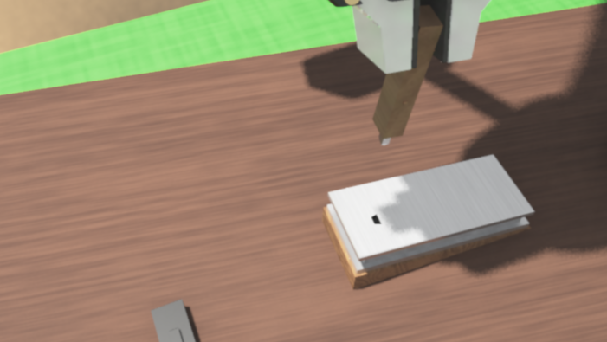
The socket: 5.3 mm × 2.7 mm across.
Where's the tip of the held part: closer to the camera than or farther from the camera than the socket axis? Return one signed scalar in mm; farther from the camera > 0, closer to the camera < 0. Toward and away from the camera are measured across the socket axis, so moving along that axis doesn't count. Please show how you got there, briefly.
Tip at (382, 143), socket at (375, 219)
Gap along the axis ≈ 38.2 mm
Pushed straight in, it lands at (370, 211)
Its miss has a component of 7.2 px farther from the camera
Scale that way ≈ 1.93 px/mm
Offset = 7.2 / 1.93 = 3.7 mm
=> 3.7
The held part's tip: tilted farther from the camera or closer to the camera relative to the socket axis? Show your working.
If it were straight, the held part would be seen about 47° from end-on
It's seen about 44° from end-on
Its tail end leans 47 - 44 = 3° closer to the camera, so its tip points farther from the camera
=> Farther
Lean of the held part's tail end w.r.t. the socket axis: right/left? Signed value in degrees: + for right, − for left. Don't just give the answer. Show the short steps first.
Tip at (382, 143)
50 mm back along its center line: (419, 33)
If it were straight, that would be at (402, 24)
The difference has a component of 18.2 px right
At about 3.32 px/mm, that's 18.2 / 3.32 = 5.5 mm
Its tail end leans asin(5.5 / 50) = 6° that way, so its tip points left
=> 6
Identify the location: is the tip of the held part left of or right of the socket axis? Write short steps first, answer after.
Tip at (382, 143), socket at (375, 219)
Gap along the axis ≈ 38.2 mm
Pushed straight in, it lands at (370, 211)
Its miss has a component of 7.0 px left
Scale that way ≈ 2.52 px/mm
Offset = 7.0 / 2.52 = 2.8 mm
=> Left
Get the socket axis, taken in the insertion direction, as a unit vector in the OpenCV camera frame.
[-0.09, 0.69, 0.72]
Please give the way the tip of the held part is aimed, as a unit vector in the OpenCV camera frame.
[-0.19, 0.63, 0.75]
